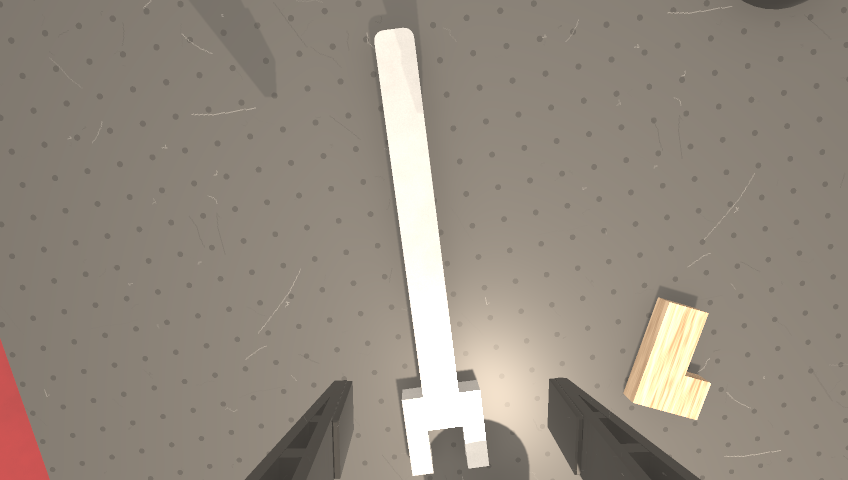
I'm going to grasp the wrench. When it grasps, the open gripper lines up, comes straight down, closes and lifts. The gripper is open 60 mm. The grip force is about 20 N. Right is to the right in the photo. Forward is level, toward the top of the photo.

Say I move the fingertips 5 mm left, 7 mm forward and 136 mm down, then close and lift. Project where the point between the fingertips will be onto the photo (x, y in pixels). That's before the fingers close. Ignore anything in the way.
(425, 283)

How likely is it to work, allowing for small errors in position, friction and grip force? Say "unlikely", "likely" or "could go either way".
likely

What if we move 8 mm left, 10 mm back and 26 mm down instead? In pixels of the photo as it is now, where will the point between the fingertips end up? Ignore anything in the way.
(422, 390)

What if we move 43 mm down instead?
(440, 348)
